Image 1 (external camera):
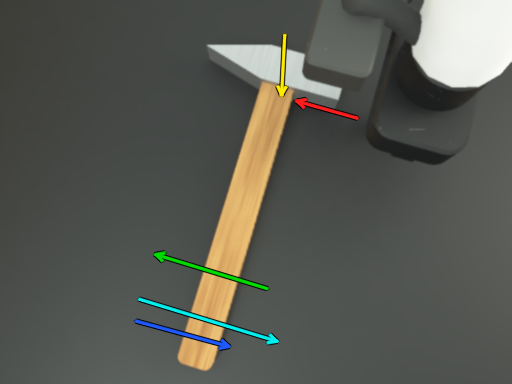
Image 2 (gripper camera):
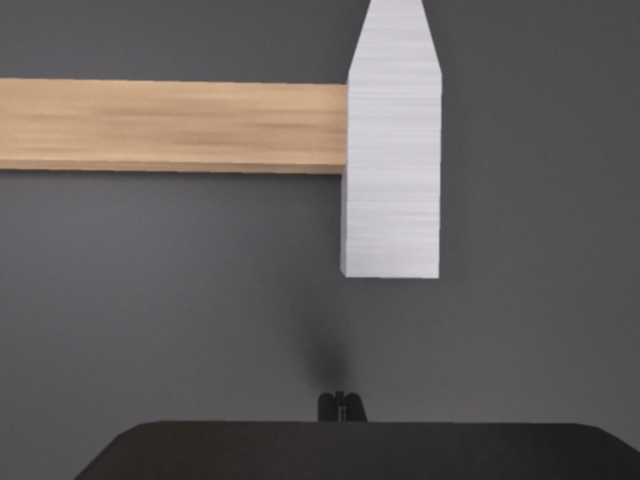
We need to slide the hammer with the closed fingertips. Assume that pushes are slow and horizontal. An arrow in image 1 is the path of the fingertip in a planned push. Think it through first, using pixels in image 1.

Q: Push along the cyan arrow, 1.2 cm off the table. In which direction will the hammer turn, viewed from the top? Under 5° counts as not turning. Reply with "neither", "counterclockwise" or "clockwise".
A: Center of mass: [281, 91]
Path: [139, 299] to [276, 341]
Looking along the push, its line passes 18.3 cm right of the center of mass.
Pushing on the right turns it counterclockwise.
Answer: counterclockwise
